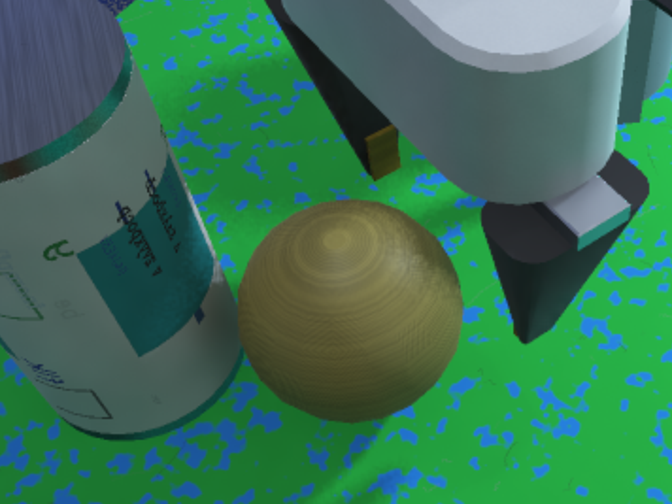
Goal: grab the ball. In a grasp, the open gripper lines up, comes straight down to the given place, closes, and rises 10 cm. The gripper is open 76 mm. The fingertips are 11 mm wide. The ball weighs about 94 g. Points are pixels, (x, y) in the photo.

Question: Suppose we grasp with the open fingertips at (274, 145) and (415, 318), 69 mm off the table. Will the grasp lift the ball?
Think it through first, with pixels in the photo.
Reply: Way in: clear.
Between the pads: nothing. They close 2 mm short of it.
Answer: No.
